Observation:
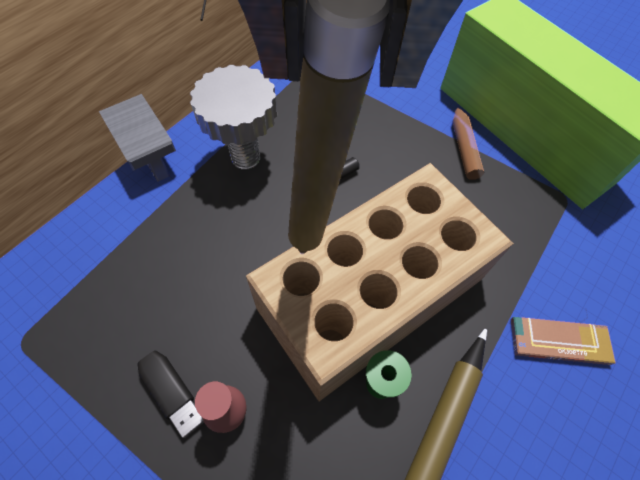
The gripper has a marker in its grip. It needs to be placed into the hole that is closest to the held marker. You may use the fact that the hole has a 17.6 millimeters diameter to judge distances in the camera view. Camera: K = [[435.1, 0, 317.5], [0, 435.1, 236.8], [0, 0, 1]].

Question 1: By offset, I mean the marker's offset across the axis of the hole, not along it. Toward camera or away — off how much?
8 mm away from the camera.
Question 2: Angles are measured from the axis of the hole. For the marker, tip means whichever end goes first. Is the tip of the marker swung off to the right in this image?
No.
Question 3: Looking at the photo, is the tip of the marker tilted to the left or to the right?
To the left.
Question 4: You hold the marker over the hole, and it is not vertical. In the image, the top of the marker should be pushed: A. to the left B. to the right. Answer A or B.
A
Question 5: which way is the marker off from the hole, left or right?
right
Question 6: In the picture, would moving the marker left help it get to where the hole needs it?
Yes
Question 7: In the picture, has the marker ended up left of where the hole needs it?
No
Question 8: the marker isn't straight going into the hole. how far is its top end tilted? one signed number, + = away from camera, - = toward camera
-8.4°
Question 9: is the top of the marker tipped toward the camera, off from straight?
yes
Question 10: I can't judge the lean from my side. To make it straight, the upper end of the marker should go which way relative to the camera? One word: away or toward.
away
